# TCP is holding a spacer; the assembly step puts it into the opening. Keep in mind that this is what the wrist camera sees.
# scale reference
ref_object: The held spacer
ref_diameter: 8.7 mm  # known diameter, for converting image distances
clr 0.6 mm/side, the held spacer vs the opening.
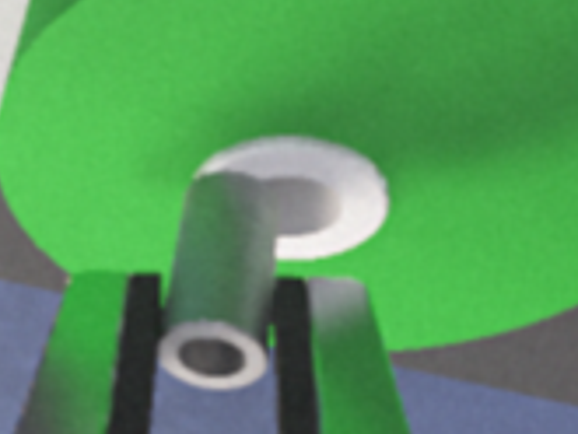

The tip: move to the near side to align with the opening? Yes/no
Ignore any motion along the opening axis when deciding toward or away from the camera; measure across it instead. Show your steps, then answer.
Tip at [231, 204], opening at [288, 208]
Gap along the axis ≈ 0.7 mm
Pushed straight in, it lands at [232, 197]
Its miss has a component of 8.5 px to the near side
Scale that way ≈ 6.29 px/mm
Offset = 8.5 / 6.29 = 1.4 mm
Final answer: no
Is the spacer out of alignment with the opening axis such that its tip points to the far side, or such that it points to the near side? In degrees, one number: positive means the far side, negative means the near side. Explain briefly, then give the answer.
If it were straight, the spacer would be seen about 56° from end-on
It's seen about 49° from end-on
Its tail end leans 56 - 49 = 7° to the near side, so its tip points to the far side
Final answer: 7
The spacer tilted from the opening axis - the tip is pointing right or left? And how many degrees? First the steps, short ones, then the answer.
Tip at [231, 204]
10 mm back along its center line: [219, 297]
If it were straight, that would be at [226, 306]
The difference has a component of 6.6 px left
At about 12.25 px/mm, that's 6.6 / 12.25 = 0.5 mm
Its tail end leans asin(0.5 / 10) = 3° that way, so its tip points right
Final answer: right, 3°
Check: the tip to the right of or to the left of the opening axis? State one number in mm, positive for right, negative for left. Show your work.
Tip at [231, 204], opening at [288, 208]
Gap along the axis ≈ 0.7 mm
Pushed straight in, it lands at [232, 197]
Its miss has a component of 56.8 px left
Scale that way ≈ 11.08 px/mm
Offset = 56.8 / 11.08 = 5.1 mm
Final answer: -5.1
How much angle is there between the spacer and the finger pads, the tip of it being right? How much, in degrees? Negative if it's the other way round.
5
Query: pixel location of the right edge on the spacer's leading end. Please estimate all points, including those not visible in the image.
[280, 208]
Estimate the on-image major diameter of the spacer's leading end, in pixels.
97 px
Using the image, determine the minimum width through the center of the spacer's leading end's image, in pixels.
65 px
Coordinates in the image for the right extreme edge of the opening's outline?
[343, 210]
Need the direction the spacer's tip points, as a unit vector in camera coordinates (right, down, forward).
[0.11, -0.62, 0.78]
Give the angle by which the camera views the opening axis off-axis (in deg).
56°
